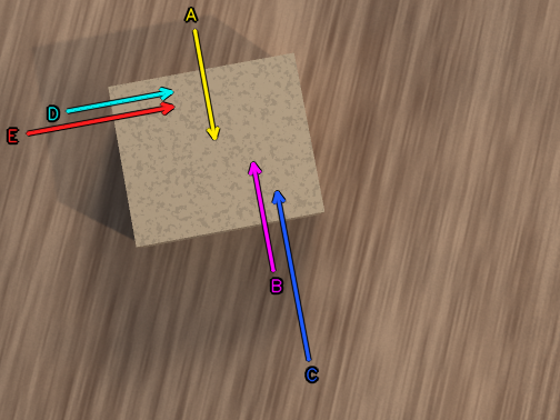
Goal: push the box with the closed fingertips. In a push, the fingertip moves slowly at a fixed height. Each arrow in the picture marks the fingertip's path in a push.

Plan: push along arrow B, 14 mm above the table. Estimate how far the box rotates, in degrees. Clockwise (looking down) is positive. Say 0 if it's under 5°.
-19
